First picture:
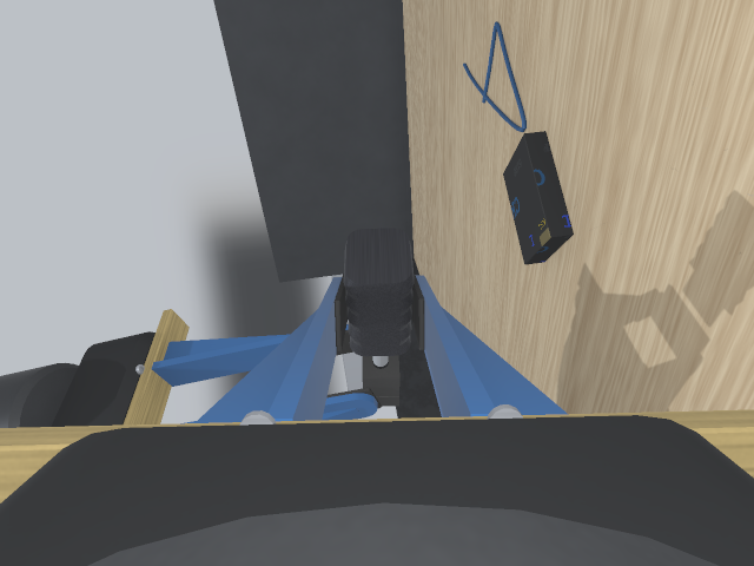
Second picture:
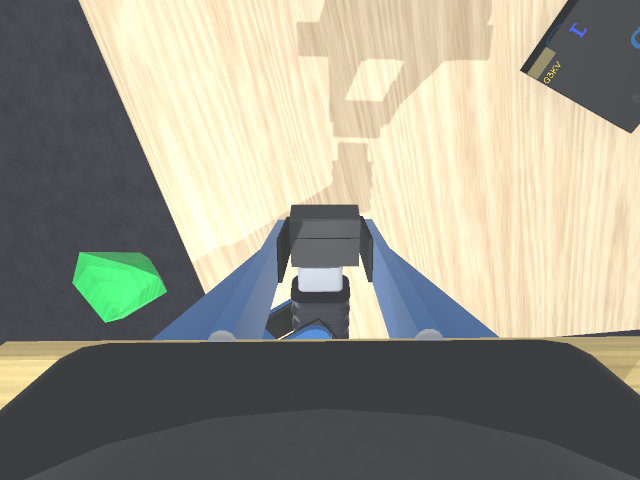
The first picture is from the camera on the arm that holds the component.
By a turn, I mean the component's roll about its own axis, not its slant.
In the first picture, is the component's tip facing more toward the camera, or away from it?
Away
